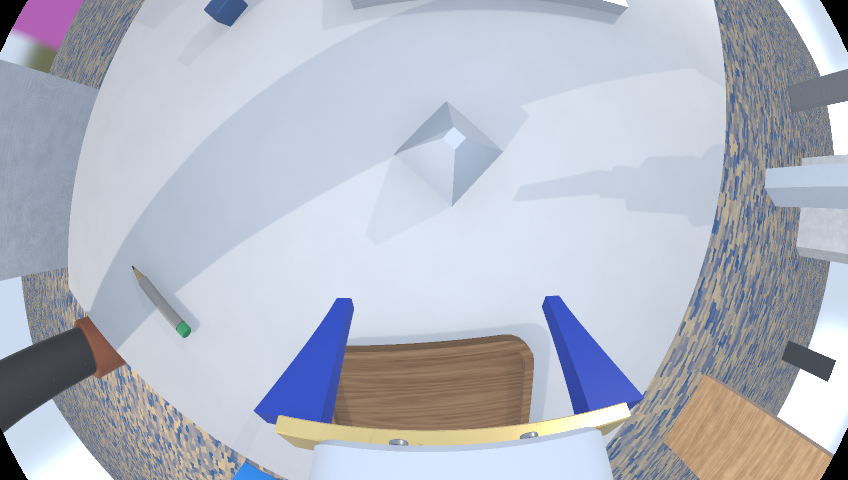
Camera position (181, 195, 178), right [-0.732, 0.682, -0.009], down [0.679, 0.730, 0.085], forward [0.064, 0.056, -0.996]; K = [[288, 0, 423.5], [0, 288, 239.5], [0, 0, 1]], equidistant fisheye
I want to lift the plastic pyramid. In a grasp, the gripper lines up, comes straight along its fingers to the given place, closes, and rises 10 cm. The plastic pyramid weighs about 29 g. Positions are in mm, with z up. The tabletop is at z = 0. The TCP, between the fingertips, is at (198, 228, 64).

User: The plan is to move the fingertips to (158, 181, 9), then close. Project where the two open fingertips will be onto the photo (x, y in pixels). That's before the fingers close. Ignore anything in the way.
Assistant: (369, 173) and (506, 173)

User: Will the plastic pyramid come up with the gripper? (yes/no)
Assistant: no

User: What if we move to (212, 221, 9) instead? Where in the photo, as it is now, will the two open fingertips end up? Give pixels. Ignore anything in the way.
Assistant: (350, 282) and (485, 282)

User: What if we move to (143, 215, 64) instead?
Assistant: (427, 187) and (607, 194)

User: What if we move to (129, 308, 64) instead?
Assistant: (585, 320) and (690, 303)
